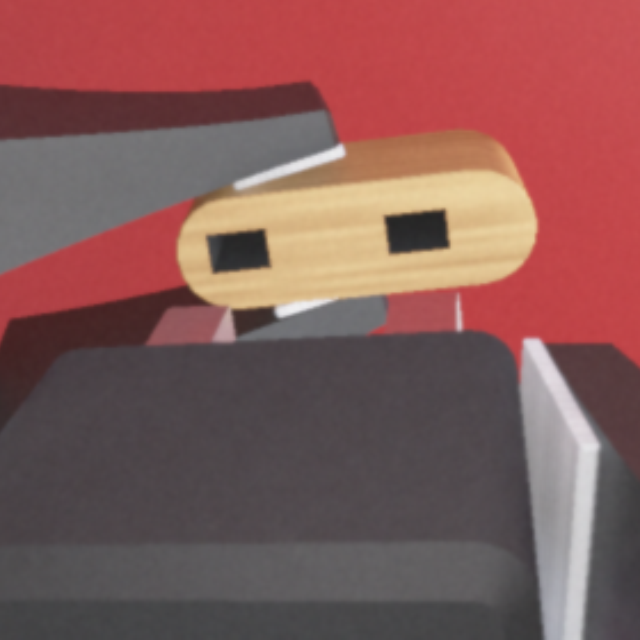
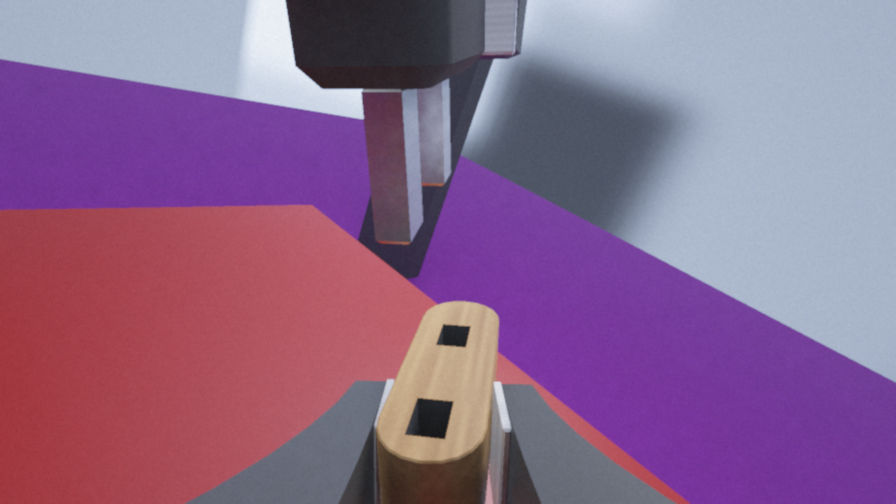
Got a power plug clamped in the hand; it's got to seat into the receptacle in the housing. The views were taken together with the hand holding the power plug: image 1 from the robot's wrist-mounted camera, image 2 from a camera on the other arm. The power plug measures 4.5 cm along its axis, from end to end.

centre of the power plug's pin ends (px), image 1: [312, 316]
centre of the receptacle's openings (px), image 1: [326, 241]
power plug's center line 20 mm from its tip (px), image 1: [276, 432]
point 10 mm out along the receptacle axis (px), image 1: [324, 275]
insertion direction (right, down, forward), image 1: [0.08, -0.22, 0.97]
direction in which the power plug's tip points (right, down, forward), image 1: [0.18, -0.23, 0.96]
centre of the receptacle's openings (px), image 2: [443, 370]
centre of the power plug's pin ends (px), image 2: [420, 203]
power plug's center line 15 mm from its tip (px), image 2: [415, 87]
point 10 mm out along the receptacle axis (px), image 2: [443, 313]
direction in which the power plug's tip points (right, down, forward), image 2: [0.02, 0.90, 0.43]
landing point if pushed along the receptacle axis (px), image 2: [424, 369]
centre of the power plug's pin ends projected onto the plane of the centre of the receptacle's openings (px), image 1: [321, 217]
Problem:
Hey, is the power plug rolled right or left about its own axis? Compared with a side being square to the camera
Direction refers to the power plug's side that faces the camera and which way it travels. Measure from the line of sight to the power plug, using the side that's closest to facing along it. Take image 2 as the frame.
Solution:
left
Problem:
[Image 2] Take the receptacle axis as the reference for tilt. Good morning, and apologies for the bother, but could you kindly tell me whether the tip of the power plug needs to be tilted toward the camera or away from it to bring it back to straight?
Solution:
Toward
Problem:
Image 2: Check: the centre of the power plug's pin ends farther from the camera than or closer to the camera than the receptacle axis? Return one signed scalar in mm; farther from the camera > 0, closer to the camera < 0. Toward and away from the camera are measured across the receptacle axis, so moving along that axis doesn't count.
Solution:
+0.4
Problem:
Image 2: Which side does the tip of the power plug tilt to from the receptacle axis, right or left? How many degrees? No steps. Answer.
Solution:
1.4° right
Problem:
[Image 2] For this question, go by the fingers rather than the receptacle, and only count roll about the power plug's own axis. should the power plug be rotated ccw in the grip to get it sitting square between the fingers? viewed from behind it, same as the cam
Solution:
no
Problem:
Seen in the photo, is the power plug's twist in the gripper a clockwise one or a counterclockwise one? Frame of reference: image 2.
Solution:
It's a counterclockwise twist.
